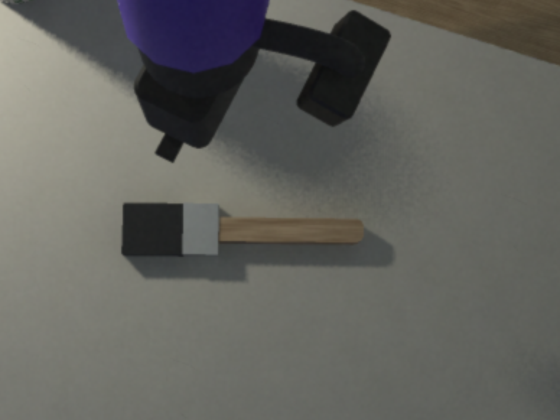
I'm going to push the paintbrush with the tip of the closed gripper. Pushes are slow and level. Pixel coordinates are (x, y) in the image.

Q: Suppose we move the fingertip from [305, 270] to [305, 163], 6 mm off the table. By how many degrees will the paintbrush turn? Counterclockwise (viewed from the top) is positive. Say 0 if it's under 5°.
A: 38
